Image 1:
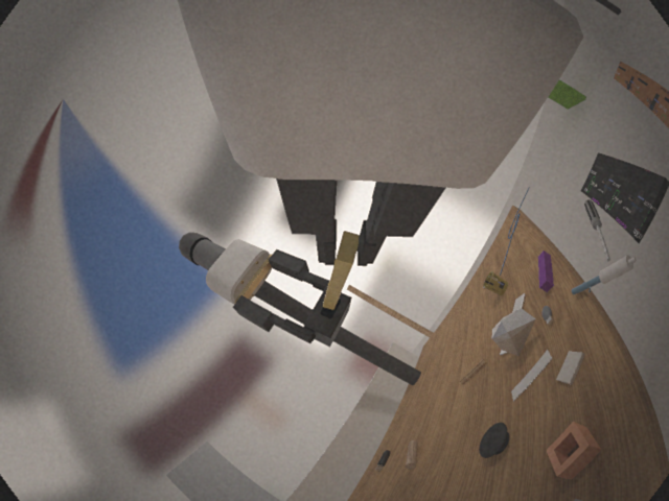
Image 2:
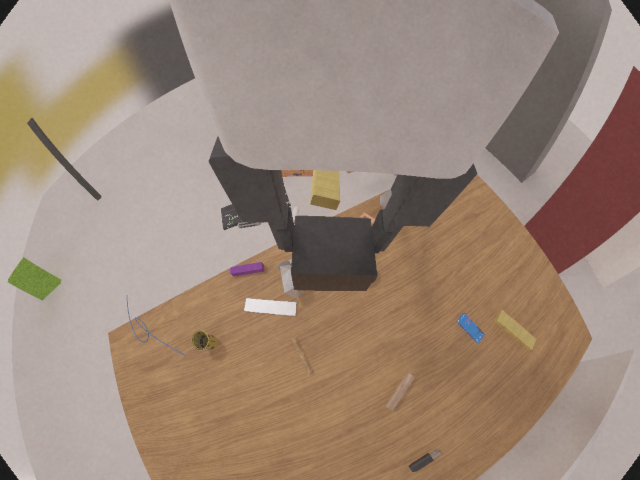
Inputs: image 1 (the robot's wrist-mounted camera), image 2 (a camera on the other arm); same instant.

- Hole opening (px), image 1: (330, 306)
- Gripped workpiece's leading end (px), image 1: (330, 297)
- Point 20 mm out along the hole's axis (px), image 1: (331, 300)
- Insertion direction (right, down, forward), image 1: [-0.03, 0.57, 0.82]
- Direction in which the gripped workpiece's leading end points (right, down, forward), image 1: [-0.12, 0.49, 0.86]
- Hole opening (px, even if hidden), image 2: (325, 227)
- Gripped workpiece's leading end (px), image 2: (325, 202)
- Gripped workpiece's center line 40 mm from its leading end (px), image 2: (325, 174)
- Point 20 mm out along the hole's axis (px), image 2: (325, 207)
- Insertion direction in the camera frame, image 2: [-0.01, 0.86, -0.51]
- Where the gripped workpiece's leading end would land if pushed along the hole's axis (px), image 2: (325, 227)
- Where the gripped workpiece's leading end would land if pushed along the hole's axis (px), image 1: (330, 306)
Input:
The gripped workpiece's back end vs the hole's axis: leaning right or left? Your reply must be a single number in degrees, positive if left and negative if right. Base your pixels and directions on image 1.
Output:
-5
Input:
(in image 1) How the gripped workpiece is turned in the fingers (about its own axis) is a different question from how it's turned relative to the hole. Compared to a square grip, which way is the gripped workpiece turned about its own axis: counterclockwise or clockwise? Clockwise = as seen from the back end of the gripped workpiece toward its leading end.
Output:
Clockwise
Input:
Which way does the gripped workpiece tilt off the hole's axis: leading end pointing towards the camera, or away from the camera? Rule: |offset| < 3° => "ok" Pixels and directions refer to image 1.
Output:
Away
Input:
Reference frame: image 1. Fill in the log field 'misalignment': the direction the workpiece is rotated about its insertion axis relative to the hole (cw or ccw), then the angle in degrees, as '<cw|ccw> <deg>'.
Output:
ccw 13
